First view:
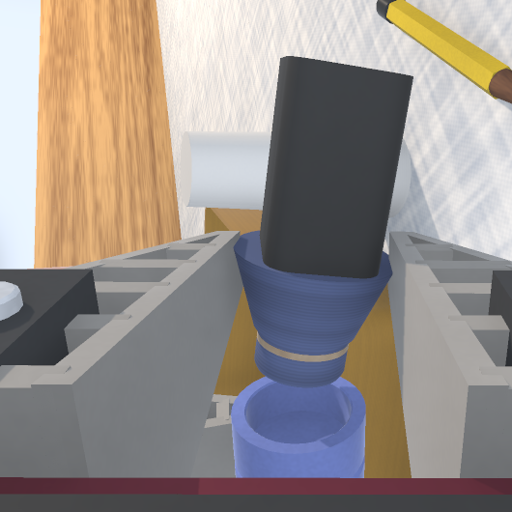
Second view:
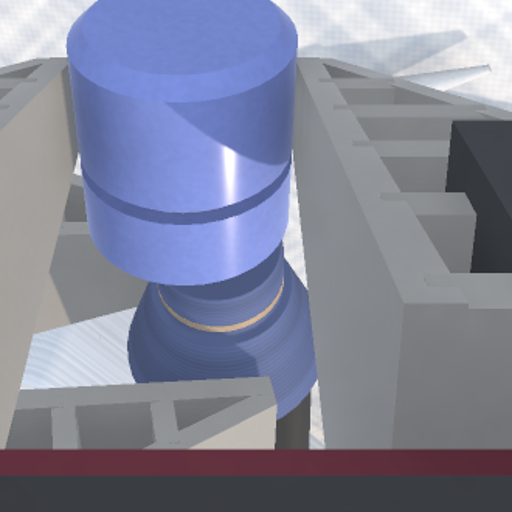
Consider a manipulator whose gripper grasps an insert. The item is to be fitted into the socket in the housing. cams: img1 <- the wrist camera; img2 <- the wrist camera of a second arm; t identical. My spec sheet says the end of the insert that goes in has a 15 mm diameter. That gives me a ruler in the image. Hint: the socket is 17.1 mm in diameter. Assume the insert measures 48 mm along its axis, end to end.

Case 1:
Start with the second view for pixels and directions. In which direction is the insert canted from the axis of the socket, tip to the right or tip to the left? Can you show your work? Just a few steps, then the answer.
Tip at (217, 246)
20 mm back along its center line: (226, 339)
If it were straight, that would be at (218, 360)
The difference has a component of 8.7 px to the right
At about 7.82 px/mm, that's 8.7 / 7.82 = 1.1 mm
Its tail end leans asin(1.1 / 20) = 3° that way, so its tip points to the left
So: left
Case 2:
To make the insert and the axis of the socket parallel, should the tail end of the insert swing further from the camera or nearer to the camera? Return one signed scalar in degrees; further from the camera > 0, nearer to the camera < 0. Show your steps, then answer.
Tip at (217, 246)
20 mm back along its center line: (226, 339)
If it were straight, that would be at (218, 360)
The difference has a component of 19.8 px further from the camera
At about 6.31 px/mm, that's 19.8 / 6.31 = 3.1 mm
Its tail end leans asin(3.1 / 20) = 9° that way, so its tip points nearer to the camera
So: -9
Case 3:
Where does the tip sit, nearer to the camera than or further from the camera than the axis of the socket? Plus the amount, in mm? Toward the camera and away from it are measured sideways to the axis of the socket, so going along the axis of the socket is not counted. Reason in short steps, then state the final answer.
The second view: tip at (217, 246), socket at (188, 210)
The first view: tip at (299, 364), socket at (299, 406)
Let g be the gap along the axis, d the offset away from the second view's camera, and s the offset to the right in the second view
s ≈ 3.2 mm
In the second view it looks 4.1 mm out along the axis: 0.74 g - 0.67 d + 0.01 s = 4.1
In the first view it looks 0.2 mm across the axis (right is positive): 1.0 d - 0.07 s = 0.2
Solving: g = 5.9 mm, d = 0.4 mm
So: further, 0.4 mm
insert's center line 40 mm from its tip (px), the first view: (334, 121)
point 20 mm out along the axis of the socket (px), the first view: (296, 296)
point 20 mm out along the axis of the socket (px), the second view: (192, 332)
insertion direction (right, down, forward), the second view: [0.00, -0.82, -0.57]
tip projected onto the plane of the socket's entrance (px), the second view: (217, 207)
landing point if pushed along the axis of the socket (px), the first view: (300, 395)
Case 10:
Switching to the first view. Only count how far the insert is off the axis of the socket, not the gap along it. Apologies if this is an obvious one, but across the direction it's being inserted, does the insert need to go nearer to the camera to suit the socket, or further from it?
nearer
